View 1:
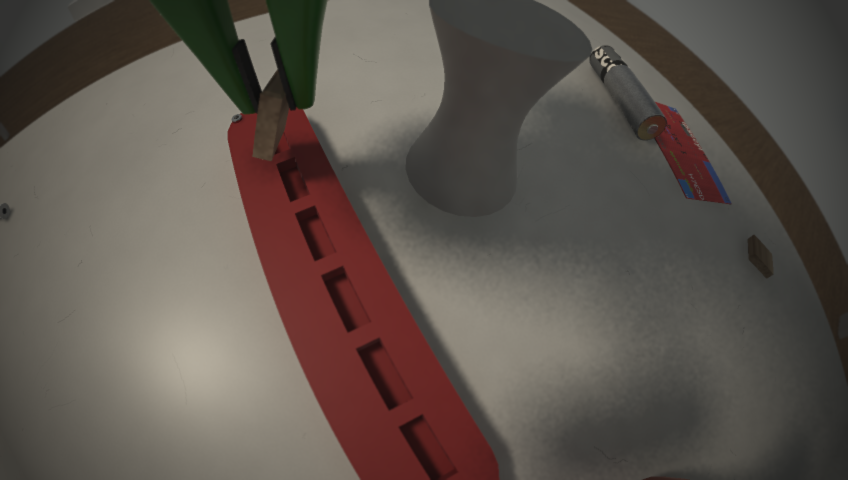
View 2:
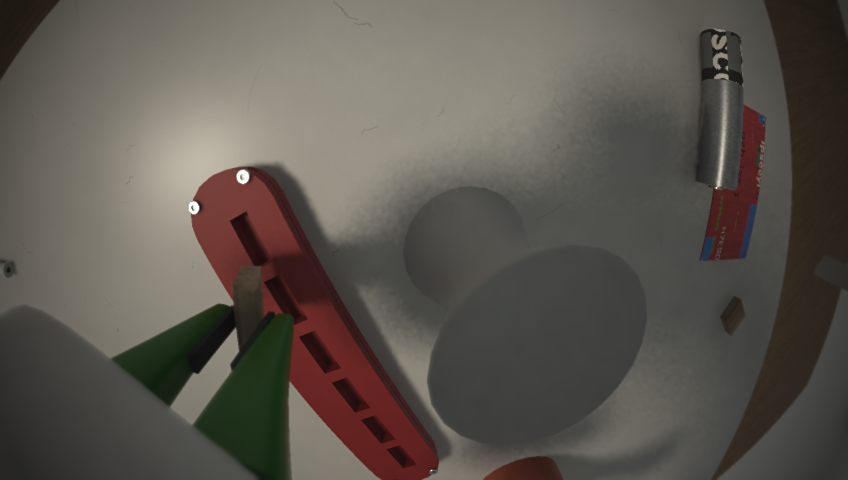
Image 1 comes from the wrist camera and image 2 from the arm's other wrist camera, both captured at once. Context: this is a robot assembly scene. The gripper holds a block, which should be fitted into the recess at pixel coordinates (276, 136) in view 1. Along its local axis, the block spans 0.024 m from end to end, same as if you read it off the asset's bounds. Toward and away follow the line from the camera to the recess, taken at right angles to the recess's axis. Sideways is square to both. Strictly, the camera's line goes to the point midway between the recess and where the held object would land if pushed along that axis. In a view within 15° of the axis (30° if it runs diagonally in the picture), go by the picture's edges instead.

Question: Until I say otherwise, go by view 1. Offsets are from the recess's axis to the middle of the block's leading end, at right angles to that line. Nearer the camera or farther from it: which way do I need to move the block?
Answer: Farther from it.
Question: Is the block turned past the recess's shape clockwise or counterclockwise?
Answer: clockwise
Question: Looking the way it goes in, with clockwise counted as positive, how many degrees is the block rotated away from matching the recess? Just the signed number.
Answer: +29
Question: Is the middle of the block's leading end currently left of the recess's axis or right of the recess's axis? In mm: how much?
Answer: left, 3 mm
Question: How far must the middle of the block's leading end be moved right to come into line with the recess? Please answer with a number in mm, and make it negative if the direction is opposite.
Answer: 3
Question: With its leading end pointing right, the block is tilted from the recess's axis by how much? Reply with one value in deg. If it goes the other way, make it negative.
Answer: -20
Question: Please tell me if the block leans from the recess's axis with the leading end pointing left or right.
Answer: left
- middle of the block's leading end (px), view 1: (269, 144)
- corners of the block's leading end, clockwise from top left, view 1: (269, 129), (281, 132), (269, 160), (255, 157)
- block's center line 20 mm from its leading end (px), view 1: (278, 90)
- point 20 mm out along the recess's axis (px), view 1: (265, 93)
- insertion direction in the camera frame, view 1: [-0.13, 0.48, 0.87]
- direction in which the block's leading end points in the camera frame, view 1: [-0.41, 0.57, 0.71]
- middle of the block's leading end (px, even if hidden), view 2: (252, 293)
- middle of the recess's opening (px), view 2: (251, 241)
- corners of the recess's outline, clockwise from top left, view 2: (229, 220), (246, 211), (273, 261), (256, 269)
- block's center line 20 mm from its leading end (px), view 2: (248, 317)
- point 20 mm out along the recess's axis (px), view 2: (224, 264)
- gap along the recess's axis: 9 mm
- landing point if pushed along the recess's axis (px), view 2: (262, 281)
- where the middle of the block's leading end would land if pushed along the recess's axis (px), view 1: (275, 163)
